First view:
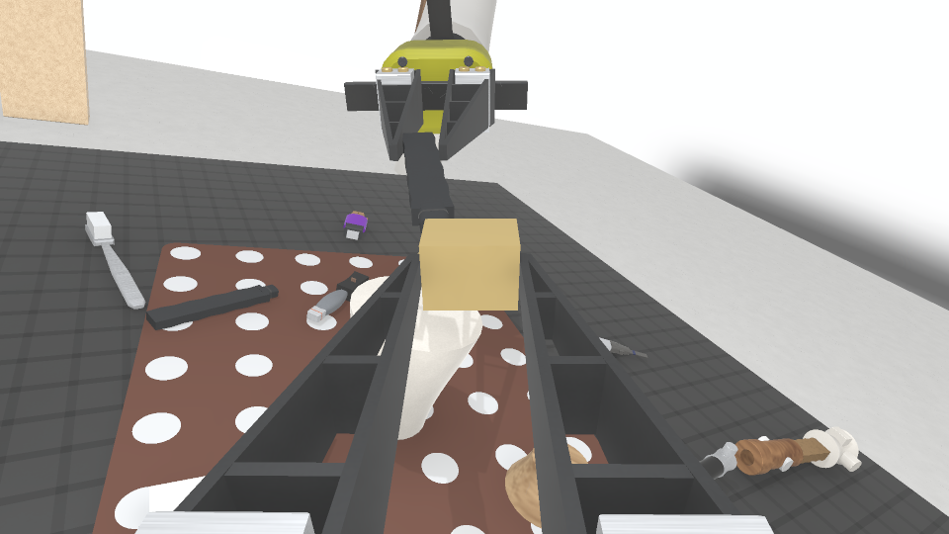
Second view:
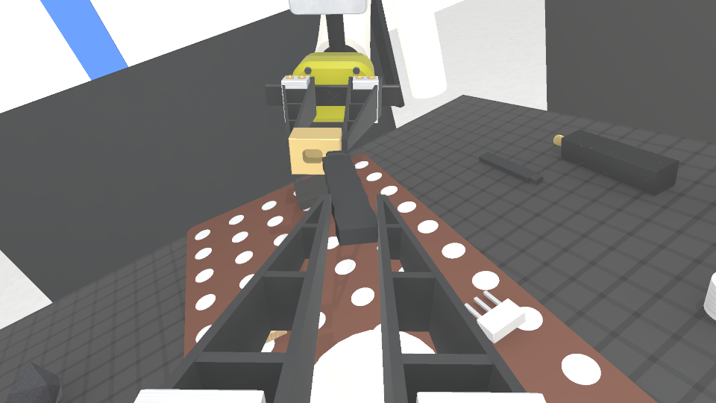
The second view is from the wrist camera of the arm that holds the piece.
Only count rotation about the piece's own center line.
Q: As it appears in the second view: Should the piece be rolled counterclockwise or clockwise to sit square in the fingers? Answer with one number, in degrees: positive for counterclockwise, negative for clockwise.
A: -1
